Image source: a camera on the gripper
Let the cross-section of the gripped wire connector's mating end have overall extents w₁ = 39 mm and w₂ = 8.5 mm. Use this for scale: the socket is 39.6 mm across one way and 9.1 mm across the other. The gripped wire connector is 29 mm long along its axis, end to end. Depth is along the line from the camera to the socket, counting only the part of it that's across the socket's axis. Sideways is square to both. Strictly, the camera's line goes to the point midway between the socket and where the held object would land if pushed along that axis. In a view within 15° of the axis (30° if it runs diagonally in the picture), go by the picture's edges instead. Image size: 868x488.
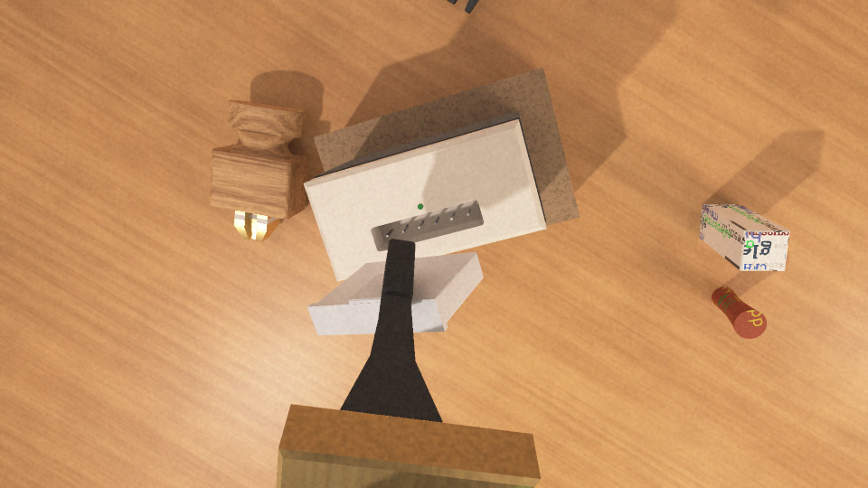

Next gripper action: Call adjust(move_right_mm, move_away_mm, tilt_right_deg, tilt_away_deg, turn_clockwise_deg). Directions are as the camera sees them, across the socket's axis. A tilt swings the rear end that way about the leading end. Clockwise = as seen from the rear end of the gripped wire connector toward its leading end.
adjust(-5.6, -3.6, 11, -18, -2)
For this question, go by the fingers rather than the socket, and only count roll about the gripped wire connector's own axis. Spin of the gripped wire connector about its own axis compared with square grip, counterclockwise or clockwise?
Counterclockwise
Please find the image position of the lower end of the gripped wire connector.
(421, 270)
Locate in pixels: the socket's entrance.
(426, 226)
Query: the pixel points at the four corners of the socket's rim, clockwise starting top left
(369, 228), (477, 199), (484, 224), (377, 252)
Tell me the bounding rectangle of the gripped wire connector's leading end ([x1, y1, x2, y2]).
[365, 251, 484, 286]
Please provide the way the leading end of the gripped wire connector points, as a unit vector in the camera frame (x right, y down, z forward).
[0.42, -0.39, 0.82]
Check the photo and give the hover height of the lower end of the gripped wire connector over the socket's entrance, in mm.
32.8
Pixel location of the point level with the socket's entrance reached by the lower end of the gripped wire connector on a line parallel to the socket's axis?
(435, 242)
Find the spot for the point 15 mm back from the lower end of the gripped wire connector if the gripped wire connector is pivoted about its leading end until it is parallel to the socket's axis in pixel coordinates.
(413, 286)
